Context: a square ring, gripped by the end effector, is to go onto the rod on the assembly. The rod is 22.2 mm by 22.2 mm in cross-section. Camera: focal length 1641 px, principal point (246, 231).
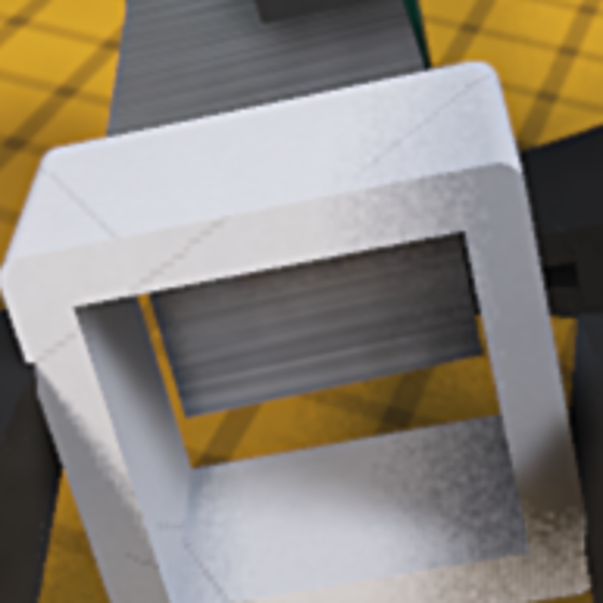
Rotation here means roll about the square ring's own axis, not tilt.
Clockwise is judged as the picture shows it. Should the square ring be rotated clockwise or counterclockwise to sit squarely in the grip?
Clockwise
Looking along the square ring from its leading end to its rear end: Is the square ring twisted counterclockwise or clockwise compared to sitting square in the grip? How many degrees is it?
12.9° clockwise
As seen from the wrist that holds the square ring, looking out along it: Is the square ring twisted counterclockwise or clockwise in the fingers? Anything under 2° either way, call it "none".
Counterclockwise
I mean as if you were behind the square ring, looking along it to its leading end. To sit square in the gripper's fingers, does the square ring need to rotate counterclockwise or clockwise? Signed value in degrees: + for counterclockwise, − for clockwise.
-12.9
